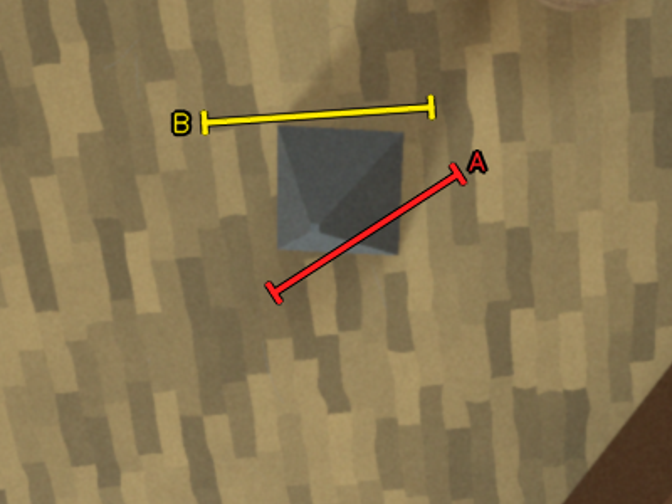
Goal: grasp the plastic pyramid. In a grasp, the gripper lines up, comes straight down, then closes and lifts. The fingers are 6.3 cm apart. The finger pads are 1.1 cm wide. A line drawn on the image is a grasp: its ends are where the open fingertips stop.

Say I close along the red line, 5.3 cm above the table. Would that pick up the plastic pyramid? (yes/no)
no
